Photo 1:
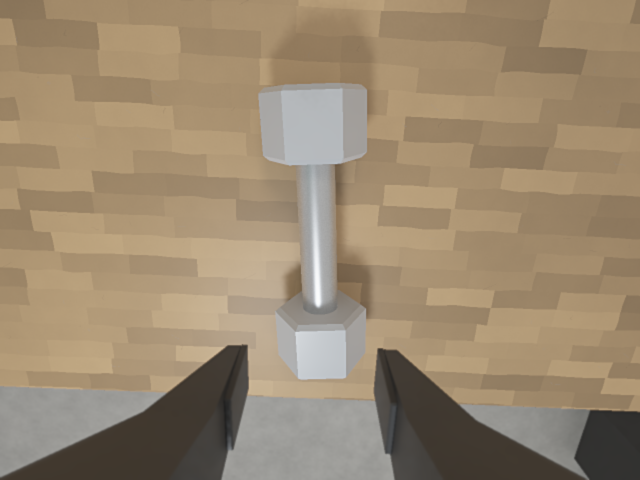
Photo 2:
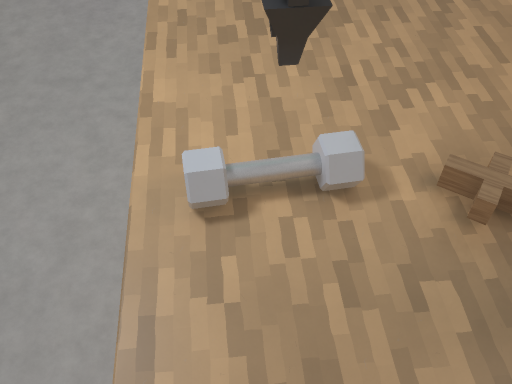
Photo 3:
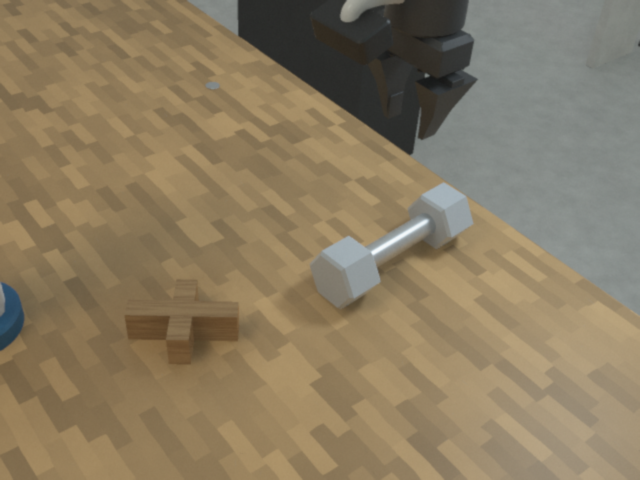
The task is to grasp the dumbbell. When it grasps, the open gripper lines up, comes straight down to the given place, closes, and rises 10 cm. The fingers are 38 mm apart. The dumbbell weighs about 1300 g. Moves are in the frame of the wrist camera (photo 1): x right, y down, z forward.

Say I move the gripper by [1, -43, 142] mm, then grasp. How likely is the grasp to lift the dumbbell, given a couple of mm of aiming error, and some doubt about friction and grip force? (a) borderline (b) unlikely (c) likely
a
